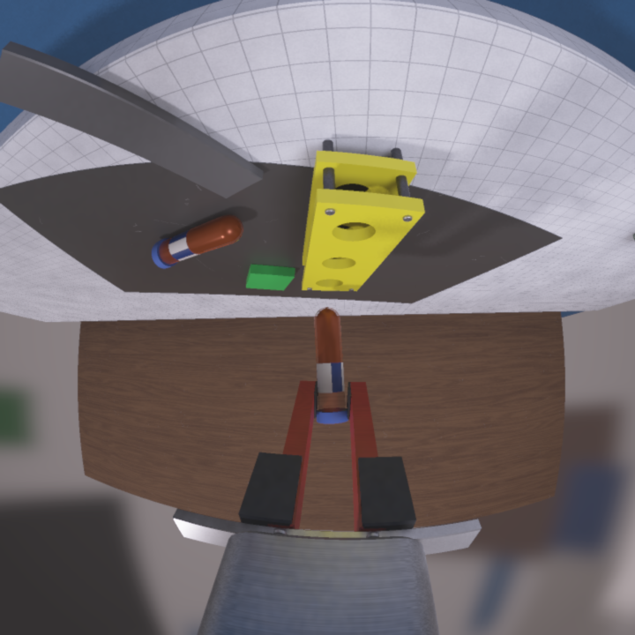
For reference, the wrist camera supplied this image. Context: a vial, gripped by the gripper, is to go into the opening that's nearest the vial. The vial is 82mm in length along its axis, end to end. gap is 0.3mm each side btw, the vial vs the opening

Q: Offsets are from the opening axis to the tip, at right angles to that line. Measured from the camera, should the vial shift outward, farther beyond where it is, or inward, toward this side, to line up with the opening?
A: Inward
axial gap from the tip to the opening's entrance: 15.5 mm
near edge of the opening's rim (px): (329, 279)
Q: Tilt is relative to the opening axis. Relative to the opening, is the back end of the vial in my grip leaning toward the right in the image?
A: Yes
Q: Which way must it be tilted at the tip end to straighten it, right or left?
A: right
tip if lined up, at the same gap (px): (329, 304)
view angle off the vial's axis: 78.4 degrees
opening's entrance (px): (329, 283)
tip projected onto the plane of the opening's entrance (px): (326, 287)
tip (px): (326, 307)
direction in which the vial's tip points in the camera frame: [-0.05, -0.98, 0.17]
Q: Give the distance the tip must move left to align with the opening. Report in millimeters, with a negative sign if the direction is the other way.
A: -2.4
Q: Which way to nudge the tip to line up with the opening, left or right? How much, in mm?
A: right, 2.4 mm
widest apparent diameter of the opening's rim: 28 px
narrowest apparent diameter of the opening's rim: 8 px
